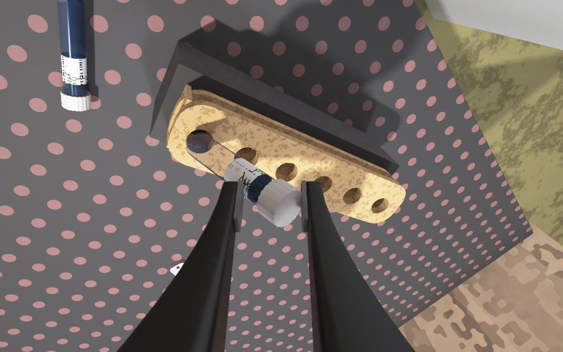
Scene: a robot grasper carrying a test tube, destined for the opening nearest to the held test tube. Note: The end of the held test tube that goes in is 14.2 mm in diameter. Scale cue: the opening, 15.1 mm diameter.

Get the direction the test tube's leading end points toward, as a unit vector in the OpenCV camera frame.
[-0.69, -0.43, 0.59]

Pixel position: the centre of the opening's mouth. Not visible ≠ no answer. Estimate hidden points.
(200, 141)

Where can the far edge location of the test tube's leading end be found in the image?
(198, 154)

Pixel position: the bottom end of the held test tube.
(197, 144)

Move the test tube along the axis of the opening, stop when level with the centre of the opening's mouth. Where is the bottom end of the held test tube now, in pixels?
(196, 139)

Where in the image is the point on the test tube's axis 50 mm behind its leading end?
(256, 185)

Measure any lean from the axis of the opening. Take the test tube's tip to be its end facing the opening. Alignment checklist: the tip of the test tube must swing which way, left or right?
right

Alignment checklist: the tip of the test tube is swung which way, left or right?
left

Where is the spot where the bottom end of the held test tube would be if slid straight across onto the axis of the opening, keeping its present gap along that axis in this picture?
(200, 147)

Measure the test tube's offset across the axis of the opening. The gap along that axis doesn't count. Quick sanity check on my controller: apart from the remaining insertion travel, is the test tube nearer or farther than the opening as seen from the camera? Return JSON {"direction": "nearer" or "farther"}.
{"direction": "nearer"}
